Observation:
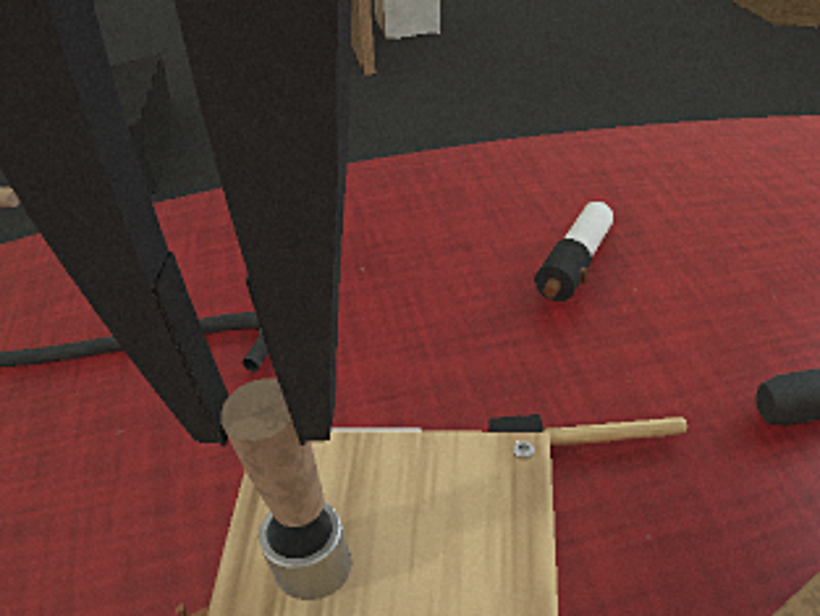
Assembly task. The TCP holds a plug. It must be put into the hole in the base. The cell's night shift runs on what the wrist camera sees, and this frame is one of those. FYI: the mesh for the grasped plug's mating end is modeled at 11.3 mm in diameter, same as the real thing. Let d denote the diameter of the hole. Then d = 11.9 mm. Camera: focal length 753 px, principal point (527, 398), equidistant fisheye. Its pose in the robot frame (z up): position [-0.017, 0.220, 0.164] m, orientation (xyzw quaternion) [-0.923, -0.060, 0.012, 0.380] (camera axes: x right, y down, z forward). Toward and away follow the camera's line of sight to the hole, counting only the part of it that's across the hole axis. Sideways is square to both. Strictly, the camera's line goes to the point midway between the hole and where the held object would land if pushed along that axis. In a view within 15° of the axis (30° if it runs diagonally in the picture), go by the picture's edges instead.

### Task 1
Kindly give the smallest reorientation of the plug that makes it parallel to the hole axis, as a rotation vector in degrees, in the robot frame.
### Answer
[-3, 1, 0]

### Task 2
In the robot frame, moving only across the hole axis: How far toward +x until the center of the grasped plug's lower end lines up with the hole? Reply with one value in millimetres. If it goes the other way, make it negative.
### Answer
0.3

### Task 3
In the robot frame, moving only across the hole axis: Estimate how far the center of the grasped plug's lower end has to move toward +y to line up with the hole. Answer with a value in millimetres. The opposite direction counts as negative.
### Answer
-2.9

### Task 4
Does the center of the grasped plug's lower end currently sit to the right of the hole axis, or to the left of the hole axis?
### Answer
right

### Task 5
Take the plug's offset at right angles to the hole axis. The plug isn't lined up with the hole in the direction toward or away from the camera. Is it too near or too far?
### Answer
Too far

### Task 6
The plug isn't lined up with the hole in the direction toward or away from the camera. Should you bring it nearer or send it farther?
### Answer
Nearer

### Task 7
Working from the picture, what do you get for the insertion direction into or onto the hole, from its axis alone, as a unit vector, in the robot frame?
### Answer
[0.00, 0.00, -1.00]

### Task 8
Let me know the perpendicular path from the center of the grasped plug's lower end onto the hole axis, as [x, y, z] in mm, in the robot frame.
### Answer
[0.3, -2.9, 0.0]

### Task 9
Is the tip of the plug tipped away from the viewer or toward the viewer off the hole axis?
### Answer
away

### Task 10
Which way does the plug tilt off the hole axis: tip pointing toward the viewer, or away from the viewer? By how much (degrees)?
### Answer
away, 2.3 degrees

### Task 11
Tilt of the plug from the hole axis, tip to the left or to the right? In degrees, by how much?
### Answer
right, 2.4 degrees
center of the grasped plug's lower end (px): (297, 503)
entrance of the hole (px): (299, 530)
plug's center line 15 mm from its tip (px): (275, 449)
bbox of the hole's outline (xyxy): [266, 502, 332, 558]
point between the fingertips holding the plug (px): (267, 427)
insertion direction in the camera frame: [-0.02, 0.70, 0.71]
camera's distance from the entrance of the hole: 13.2 cm
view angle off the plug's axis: 37.0 degrees
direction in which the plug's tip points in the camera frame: [0.00, 0.66, 0.75]
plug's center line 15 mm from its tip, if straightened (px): (278, 445)
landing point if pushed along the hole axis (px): (302, 516)
